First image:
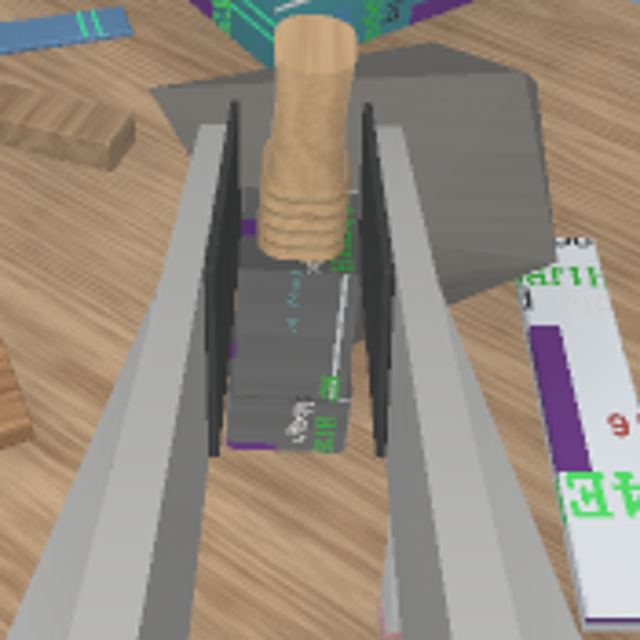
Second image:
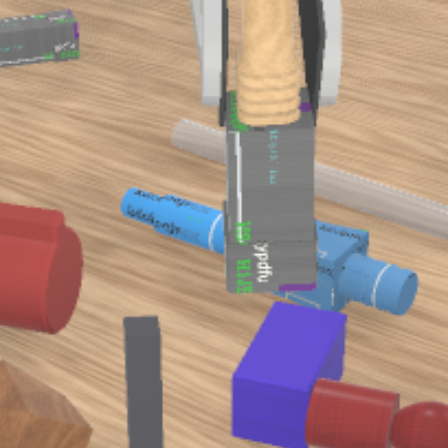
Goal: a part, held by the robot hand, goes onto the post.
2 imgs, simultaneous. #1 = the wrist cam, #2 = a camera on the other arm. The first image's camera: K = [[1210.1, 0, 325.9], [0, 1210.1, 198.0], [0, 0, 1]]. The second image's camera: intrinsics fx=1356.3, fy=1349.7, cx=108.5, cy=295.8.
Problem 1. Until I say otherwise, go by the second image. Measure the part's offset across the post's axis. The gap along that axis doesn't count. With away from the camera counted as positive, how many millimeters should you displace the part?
-12.8 mm
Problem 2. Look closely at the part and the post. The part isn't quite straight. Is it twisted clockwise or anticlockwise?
clockwise
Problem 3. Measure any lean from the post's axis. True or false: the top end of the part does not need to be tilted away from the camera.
False
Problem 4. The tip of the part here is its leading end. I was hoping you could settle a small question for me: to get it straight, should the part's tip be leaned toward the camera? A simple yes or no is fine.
Yes
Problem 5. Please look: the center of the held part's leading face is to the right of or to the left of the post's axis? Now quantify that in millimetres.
22.7 mm right
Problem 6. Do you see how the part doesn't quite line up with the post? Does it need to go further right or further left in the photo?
It needs to go further left.
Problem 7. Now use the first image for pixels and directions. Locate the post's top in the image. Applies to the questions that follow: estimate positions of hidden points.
(442, 361)
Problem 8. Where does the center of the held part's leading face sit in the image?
(286, 406)
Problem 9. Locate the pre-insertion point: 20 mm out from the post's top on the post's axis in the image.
(457, 263)
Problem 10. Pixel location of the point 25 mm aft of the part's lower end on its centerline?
(297, 272)
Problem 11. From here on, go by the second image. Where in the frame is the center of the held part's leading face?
(269, 268)
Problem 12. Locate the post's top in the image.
(141, 326)
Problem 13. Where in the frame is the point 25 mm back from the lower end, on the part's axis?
(268, 146)
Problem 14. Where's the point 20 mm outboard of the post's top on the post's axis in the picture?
(138, 227)
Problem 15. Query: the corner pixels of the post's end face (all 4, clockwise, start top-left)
(123, 317), (157, 315), (160, 334), (125, 337)
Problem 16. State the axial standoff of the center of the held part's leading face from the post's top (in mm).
4.0
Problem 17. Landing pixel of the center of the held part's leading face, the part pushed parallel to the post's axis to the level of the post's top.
(269, 286)
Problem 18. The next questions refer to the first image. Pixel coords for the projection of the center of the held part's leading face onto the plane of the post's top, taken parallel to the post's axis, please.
(285, 425)
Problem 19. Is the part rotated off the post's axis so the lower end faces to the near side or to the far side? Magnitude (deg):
2° to the near side
